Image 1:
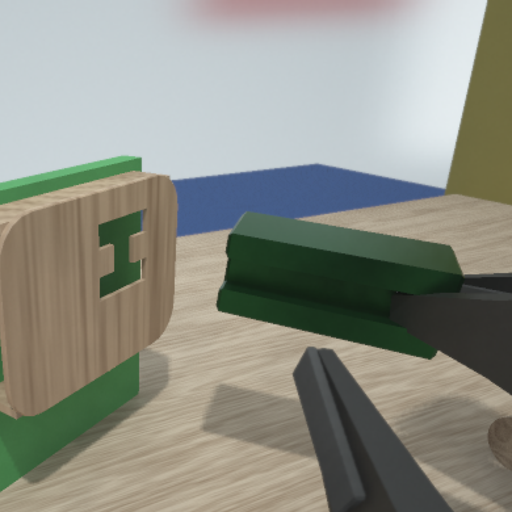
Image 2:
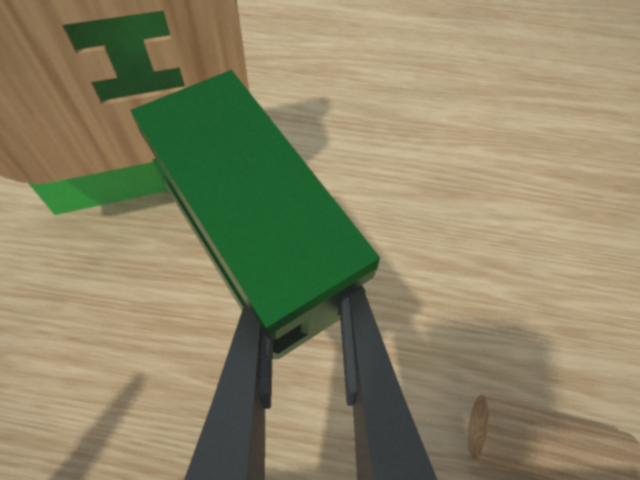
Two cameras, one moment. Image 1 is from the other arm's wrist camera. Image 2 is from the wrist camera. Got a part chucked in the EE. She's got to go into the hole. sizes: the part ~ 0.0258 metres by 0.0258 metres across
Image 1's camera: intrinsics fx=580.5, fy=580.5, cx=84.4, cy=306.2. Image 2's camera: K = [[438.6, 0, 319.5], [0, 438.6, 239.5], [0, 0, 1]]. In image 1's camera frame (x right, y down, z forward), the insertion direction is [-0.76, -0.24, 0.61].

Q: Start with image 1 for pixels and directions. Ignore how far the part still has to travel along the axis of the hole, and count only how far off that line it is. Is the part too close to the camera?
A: No.
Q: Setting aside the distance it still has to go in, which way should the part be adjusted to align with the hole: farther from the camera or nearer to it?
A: Nearer
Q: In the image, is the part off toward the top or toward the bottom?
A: Top
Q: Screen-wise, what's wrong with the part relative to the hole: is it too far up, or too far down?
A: It's too far up on the screen.
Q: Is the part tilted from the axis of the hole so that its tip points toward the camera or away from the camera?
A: toward
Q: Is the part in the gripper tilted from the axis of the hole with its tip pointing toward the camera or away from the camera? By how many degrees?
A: toward, 18 deg
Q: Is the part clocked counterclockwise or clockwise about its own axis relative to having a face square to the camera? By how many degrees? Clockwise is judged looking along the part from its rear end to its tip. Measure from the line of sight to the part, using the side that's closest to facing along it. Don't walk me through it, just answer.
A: counterclockwise, 20 deg
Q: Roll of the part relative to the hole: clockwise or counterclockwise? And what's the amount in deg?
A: 0 deg
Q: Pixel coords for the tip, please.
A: [229, 259]
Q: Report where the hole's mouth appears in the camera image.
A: [123, 254]
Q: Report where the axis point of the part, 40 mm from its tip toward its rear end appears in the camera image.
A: [362, 285]
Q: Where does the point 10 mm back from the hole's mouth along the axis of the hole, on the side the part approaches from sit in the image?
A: [147, 259]
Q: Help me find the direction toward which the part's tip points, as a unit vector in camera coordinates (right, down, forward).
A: [-0.91, -0.22, 0.34]
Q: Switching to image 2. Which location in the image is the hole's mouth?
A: [130, 60]
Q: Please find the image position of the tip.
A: [191, 123]
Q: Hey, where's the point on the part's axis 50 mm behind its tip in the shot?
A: [294, 272]
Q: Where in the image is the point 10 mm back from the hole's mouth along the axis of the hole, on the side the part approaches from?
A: [133, 82]
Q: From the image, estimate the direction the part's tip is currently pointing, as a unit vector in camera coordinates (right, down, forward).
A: [-0.56, -0.75, 0.35]
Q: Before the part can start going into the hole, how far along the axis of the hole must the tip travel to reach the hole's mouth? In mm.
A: 33 mm
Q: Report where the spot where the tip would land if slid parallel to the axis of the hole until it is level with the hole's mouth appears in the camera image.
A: [175, 50]
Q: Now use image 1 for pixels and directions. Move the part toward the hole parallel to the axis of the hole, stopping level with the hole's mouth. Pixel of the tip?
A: [146, 241]
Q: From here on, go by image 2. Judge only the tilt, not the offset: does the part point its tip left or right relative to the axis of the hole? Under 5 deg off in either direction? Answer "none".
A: left
